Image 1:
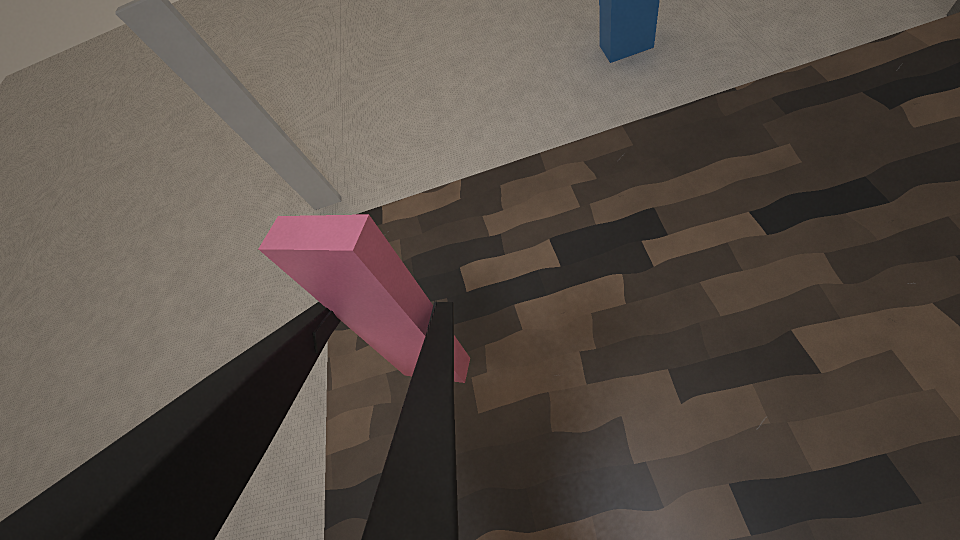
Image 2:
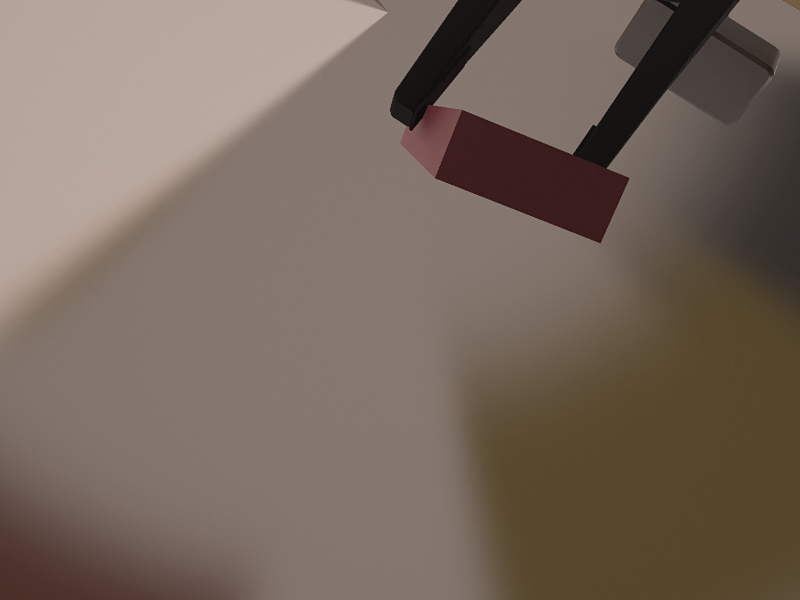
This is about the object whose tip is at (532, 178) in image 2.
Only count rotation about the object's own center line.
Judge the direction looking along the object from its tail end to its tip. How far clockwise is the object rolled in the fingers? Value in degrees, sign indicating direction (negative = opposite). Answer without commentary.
11
